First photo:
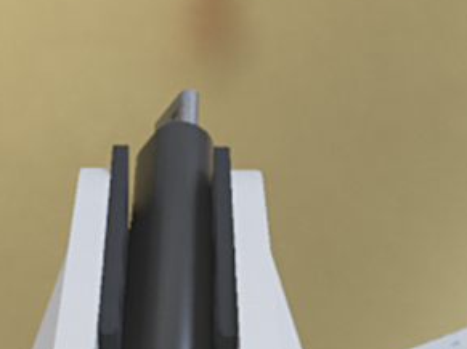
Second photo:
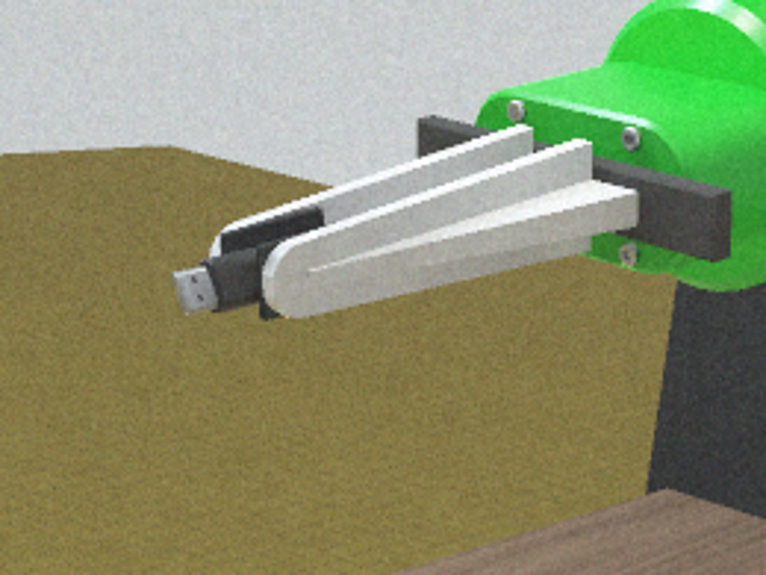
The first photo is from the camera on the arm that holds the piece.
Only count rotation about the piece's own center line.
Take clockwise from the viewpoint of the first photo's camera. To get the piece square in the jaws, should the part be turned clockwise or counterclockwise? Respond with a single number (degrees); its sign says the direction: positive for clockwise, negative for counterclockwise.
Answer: -31
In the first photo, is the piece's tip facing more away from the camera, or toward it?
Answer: Away
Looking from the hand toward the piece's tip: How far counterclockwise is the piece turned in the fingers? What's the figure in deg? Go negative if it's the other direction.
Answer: -31
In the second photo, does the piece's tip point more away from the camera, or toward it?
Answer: Toward
